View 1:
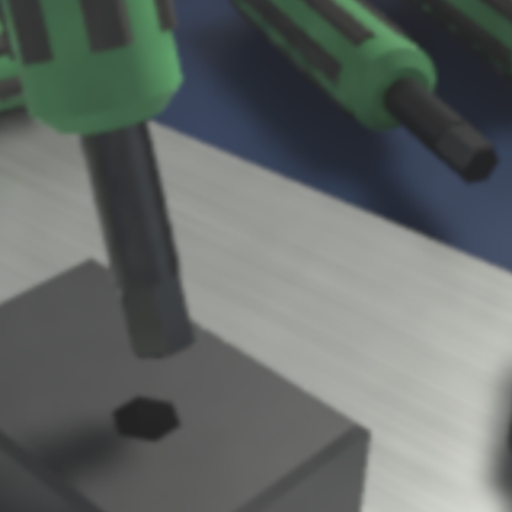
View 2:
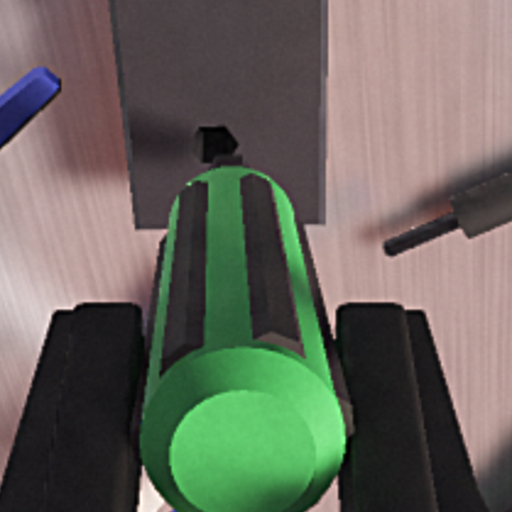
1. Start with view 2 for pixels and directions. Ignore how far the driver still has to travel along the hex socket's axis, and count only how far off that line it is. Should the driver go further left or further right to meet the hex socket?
left

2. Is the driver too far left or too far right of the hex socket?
right

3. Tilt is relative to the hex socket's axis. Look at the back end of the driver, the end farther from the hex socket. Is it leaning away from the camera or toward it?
Toward it

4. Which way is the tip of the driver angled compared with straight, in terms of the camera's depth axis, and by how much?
Away from the camera, 22°
